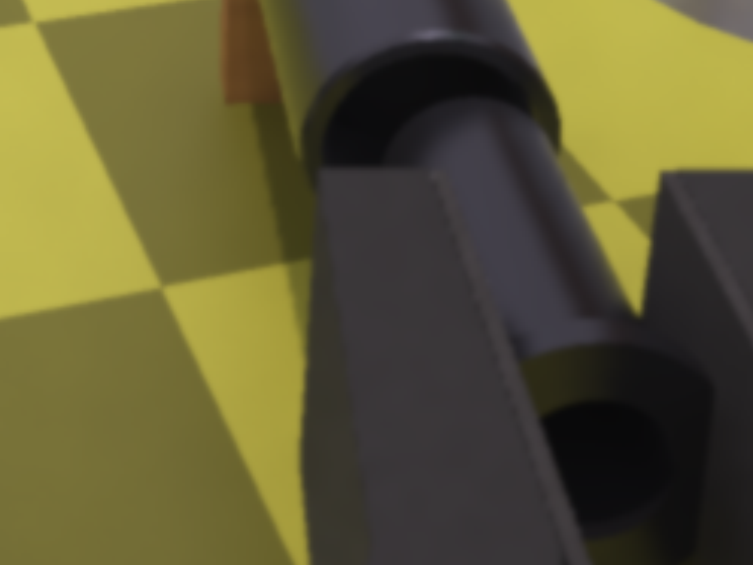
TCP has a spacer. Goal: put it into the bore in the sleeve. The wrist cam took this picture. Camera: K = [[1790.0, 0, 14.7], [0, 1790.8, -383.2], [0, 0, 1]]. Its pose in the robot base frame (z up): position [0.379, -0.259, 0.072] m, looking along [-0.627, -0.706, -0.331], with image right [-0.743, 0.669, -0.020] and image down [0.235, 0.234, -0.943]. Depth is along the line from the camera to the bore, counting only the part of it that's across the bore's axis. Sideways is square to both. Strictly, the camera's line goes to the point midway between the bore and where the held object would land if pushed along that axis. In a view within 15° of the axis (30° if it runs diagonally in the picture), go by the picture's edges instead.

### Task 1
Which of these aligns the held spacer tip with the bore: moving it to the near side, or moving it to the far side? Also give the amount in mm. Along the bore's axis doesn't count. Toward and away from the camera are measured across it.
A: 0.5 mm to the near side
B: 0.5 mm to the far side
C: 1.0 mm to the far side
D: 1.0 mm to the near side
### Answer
D
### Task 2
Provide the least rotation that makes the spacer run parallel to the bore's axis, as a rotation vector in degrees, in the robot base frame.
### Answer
[-3, 3, 0]
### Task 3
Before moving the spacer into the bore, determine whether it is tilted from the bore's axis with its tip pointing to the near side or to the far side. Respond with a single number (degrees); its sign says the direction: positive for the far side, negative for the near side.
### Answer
4
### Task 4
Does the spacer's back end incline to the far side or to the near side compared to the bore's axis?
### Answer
near side
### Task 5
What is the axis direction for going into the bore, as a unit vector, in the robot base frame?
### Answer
[-0.67, -0.74, 0.00]
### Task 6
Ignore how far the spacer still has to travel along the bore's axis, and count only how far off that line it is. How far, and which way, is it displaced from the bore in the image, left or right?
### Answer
1.8 mm right
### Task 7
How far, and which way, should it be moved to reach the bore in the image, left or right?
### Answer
1.8 mm left
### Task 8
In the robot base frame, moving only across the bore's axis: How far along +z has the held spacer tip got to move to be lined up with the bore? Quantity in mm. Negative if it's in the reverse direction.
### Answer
0.3
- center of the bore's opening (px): [431, 147]
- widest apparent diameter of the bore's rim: 212 px
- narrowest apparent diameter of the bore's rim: 175 px
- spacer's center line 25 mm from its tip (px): [568, 415]
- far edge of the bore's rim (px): [461, 228]
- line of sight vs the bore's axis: 38 degrees
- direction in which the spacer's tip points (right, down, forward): [0.01, -0.27, 0.96]
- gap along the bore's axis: 2.9 mm
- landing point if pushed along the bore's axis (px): [458, 150]
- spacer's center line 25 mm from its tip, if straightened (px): [568, 439]
